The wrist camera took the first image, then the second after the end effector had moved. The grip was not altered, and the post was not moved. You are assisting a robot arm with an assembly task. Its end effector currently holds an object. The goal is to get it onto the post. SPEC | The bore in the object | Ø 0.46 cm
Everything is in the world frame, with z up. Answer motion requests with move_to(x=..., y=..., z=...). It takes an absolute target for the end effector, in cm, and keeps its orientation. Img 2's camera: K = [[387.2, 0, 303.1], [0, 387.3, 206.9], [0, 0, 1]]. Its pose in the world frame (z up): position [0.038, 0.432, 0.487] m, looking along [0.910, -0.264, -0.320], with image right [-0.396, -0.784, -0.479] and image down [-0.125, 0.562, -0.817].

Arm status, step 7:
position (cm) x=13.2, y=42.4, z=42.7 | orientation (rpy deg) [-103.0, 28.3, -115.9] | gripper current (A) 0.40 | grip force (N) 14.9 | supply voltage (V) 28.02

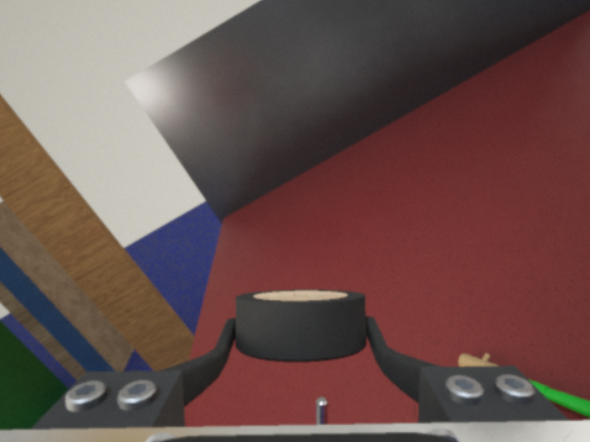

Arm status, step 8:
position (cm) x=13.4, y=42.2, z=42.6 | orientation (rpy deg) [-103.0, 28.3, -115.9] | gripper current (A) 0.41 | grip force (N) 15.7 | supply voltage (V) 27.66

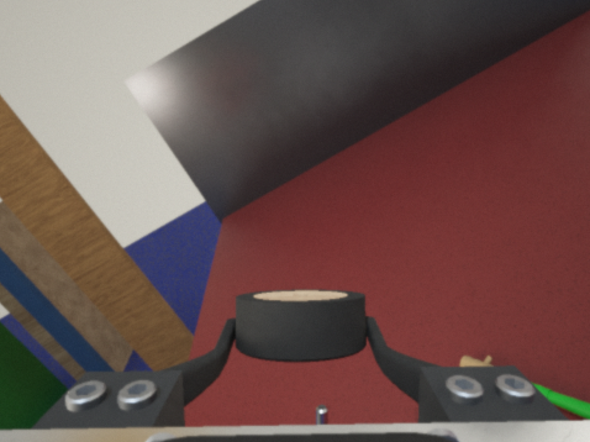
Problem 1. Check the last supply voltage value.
27.66 V
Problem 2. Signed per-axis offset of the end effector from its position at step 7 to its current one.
x=0.2, y=-0.2, z=-0.1
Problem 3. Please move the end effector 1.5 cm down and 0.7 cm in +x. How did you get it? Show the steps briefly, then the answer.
Now at x=13.4, y=42.2, z=42.6
Move by x=0.7, y=0.0, z=-1.5
x: 13.4 + 0.7 = 14.1
y: 42.2 + 0.0 = 42.2
z: 42.6 - 1.5 = 41.1
Answer: move_to(x=14.1, y=42.2, z=41.1)
